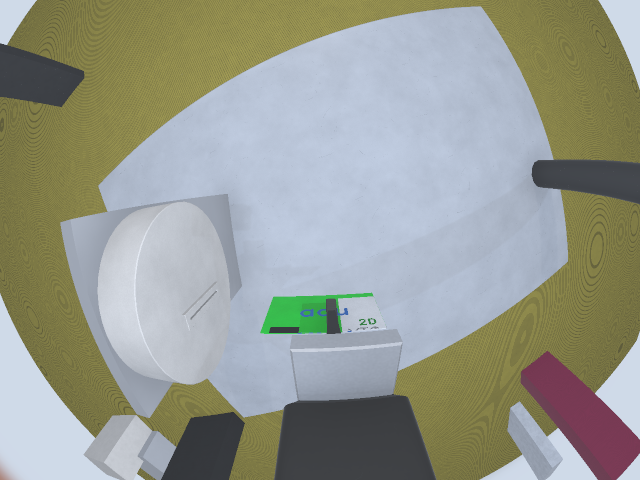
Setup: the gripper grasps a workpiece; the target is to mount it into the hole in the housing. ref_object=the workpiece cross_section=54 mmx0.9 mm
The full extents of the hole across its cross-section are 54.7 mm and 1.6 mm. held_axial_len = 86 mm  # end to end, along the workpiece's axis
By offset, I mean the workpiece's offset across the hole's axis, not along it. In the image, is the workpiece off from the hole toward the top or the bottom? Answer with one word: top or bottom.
bottom

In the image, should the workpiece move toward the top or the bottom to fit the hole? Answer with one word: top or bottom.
top

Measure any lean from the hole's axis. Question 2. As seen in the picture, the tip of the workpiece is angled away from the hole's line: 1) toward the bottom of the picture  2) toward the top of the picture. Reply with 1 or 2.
2

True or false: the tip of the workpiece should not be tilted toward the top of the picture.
True
